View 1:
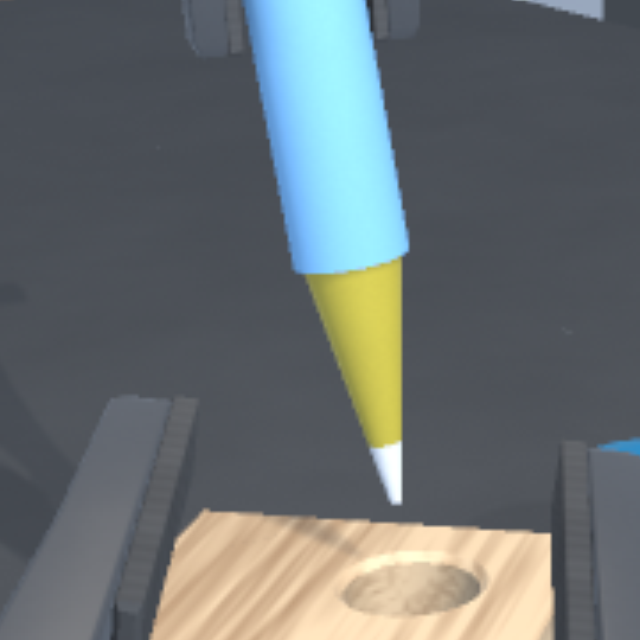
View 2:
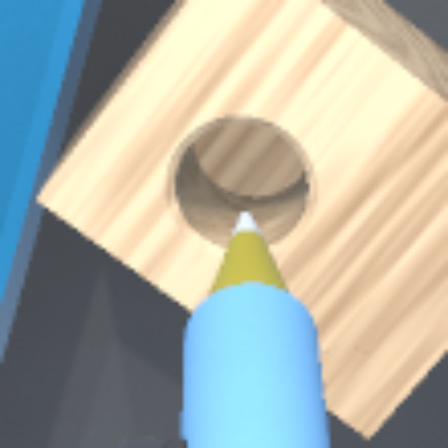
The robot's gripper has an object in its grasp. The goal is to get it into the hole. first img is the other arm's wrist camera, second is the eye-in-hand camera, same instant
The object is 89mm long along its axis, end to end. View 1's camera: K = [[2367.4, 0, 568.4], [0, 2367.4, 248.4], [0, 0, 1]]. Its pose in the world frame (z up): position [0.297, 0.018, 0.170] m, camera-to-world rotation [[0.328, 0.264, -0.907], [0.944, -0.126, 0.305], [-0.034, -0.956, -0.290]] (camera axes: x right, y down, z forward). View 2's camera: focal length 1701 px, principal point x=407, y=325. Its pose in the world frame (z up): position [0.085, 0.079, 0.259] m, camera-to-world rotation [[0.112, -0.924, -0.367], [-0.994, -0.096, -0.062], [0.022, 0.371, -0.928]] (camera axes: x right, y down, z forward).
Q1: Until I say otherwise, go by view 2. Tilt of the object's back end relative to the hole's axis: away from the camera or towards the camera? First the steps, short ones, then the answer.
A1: If it were straight, the object would be seen about 19° from end-on
It's seen about 25° from end-on
Its back end leans 25 - 19 = 6° away from the camera, so its leading end points towards the camera
Answer: Away
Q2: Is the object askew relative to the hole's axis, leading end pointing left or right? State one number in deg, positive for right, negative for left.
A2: -6
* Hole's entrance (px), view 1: x=411, y=582
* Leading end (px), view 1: x=396, y=502
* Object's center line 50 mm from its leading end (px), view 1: x=328, y=133
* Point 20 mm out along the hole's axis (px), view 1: x=403, y=443
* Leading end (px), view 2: x=246, y=217
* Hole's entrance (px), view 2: x=241, y=190
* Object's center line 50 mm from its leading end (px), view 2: x=254, y=419
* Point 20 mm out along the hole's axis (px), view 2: x=230, y=237
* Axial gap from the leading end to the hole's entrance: 12.0 mm
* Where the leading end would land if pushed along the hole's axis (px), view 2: x=251, y=189
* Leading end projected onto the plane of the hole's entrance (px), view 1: x=401, y=584
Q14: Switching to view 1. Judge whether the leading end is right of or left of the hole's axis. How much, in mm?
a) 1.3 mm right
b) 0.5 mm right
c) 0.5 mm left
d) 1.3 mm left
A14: d
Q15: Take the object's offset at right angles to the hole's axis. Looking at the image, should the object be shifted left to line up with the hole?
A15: No
